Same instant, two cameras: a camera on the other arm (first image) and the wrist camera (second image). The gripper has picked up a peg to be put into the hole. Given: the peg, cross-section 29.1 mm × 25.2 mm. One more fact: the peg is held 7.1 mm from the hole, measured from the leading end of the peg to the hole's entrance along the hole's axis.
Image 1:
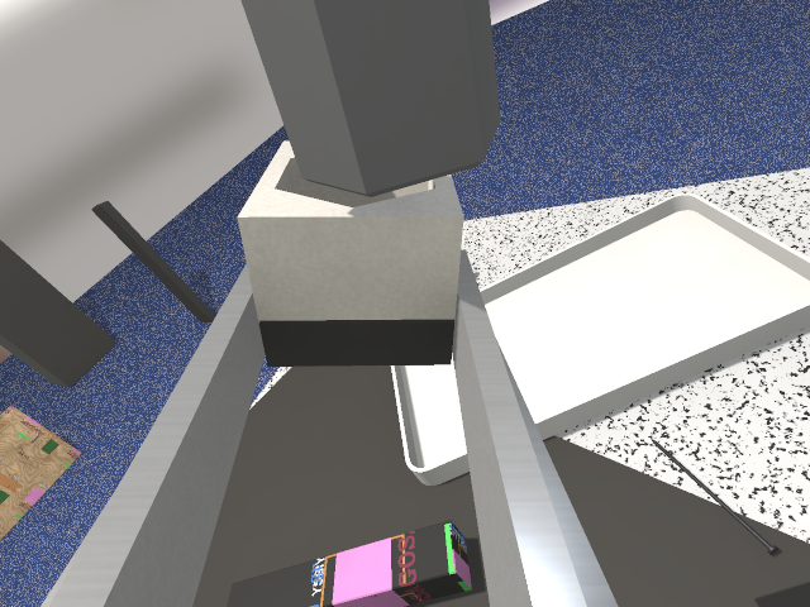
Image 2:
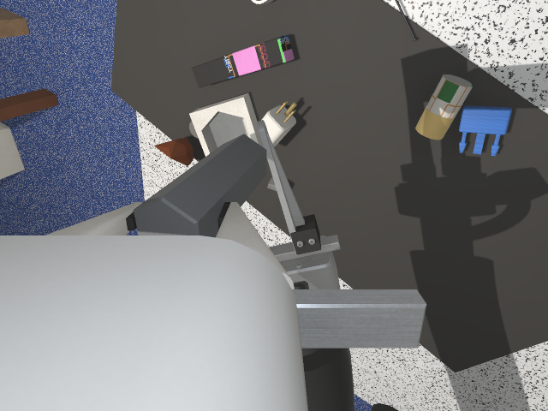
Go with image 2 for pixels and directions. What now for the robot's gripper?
Tilt the peg's back end 12° to the right and 3° toward the top of the picture, pivoting on its leading end. Roll it 19° anticlockwise, as seen from its back end. Shift the peg 10.9 mm to the left and 10.3 mm toward the top of the picture. Then guide it straight in.
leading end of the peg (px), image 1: (404, 155)
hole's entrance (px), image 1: (357, 172)
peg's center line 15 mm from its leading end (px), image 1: (378, 38)
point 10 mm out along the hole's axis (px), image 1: (355, 111)
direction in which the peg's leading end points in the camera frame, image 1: [0.21, 0.81, 0.55]
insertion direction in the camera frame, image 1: [-0.01, 0.83, 0.56]
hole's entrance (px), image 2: (227, 137)
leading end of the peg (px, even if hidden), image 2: (245, 159)
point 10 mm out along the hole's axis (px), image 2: (223, 141)
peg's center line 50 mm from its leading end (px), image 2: (203, 198)
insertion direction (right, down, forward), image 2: [0.07, -0.42, 0.91]
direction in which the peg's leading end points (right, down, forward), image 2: [0.28, -0.45, 0.85]
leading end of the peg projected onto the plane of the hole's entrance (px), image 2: (246, 155)
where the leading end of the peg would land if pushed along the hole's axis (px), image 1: (403, 202)
